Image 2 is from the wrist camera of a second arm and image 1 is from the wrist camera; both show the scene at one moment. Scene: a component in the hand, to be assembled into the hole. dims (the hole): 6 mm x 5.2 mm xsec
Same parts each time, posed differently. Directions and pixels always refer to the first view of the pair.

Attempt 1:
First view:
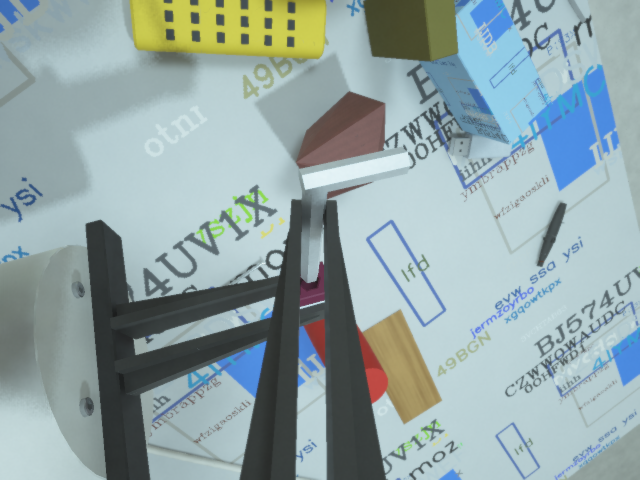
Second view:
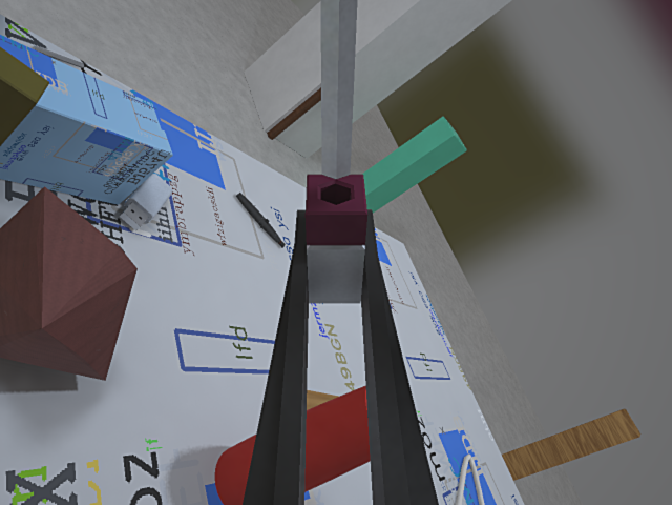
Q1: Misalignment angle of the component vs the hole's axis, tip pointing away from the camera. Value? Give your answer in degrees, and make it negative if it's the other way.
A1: 0
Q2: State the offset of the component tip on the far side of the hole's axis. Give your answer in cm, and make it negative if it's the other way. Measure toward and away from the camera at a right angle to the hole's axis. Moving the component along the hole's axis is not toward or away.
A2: 0.0
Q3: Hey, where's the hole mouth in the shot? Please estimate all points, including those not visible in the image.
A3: [309, 280]
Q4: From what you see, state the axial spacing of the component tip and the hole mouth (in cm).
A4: 0.4 cm

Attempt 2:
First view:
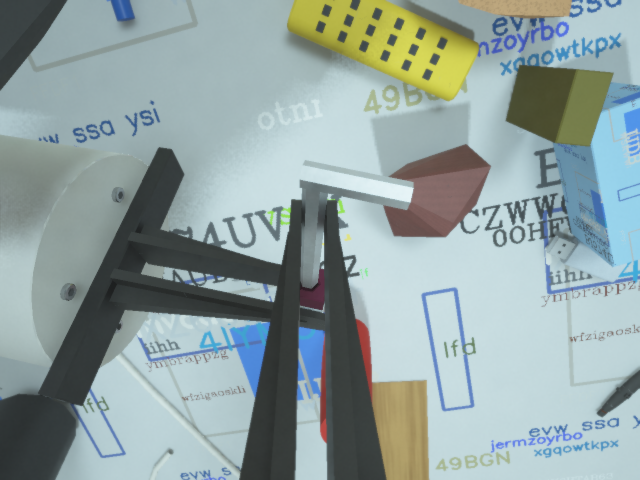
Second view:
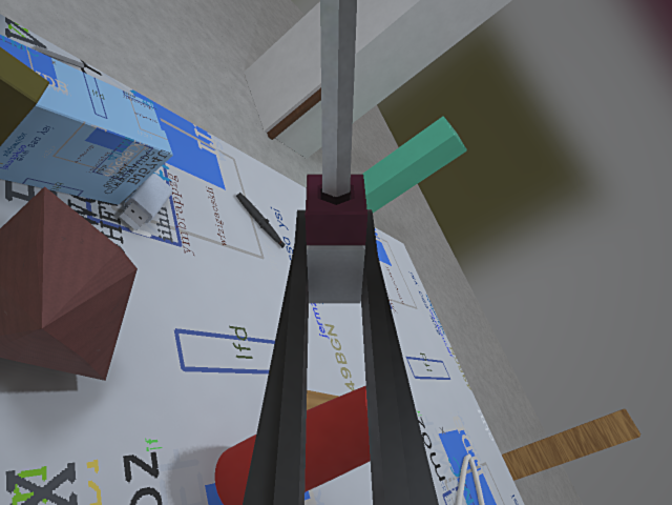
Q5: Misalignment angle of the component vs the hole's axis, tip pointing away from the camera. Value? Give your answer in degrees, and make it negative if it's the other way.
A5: 0
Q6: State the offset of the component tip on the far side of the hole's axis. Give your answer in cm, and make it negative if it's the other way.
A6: 0.0
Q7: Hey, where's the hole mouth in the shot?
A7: [308, 281]
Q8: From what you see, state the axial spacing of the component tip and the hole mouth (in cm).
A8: 0.1 cm
